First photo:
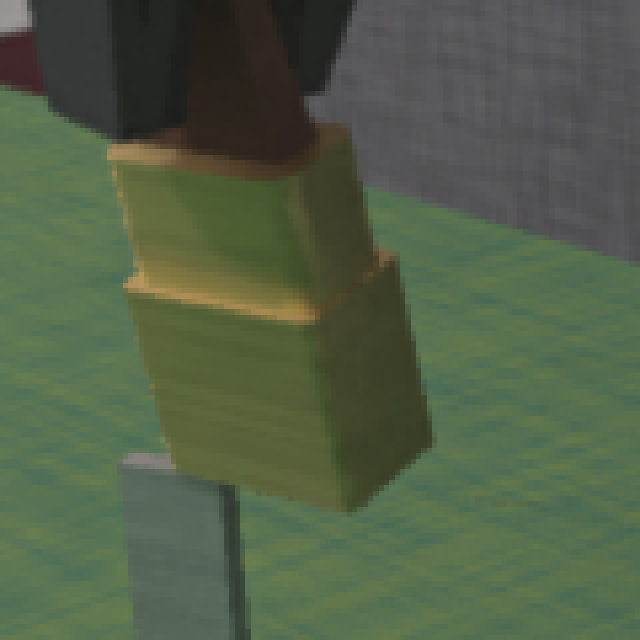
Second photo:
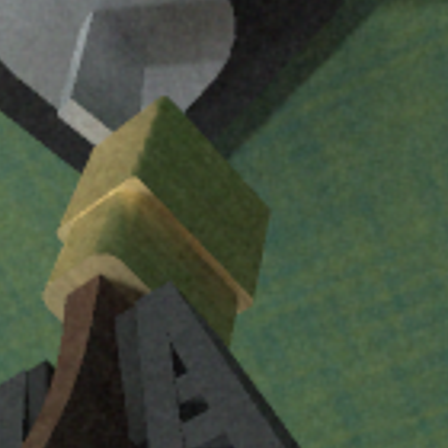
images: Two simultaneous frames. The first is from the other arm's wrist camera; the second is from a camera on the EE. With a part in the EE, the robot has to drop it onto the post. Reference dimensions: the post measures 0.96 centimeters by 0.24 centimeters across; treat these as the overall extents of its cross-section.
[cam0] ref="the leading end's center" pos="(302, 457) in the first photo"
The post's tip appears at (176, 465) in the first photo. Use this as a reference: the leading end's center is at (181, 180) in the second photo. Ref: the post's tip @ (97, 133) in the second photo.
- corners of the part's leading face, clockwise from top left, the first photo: (168, 472), (257, 400), (440, 442), (352, 519)
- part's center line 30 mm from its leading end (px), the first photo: (219, 107)
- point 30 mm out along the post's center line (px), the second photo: (75, 256)
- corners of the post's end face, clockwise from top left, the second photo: (70, 98), (137, 152), (123, 168), (56, 114)
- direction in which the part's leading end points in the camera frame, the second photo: [0.28, -0.66, 0.69]
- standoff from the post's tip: 0.13 cm
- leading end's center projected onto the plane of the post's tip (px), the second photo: (181, 175)
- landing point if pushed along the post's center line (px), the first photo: (303, 473)
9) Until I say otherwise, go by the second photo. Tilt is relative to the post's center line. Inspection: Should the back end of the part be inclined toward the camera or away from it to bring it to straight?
The back end should be inclined 9° toward the camera.
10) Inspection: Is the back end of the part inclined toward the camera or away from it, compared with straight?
The back end is inclined 9° away from the camera.
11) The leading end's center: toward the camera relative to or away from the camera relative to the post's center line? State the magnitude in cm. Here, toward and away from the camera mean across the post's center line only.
away, 0.44 cm
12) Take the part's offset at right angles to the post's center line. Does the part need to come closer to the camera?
Yes.
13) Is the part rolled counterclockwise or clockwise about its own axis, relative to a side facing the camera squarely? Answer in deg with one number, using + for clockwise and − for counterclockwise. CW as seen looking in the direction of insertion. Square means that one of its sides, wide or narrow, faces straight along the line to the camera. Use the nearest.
+35
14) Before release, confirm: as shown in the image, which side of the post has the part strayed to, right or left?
Right
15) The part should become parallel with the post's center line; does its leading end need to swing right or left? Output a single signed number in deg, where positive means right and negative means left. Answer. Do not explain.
-9
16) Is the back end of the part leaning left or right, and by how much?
Left, 9°
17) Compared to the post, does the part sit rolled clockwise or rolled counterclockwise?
clockwise
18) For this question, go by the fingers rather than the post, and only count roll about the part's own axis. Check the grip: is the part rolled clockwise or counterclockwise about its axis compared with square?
counterclockwise
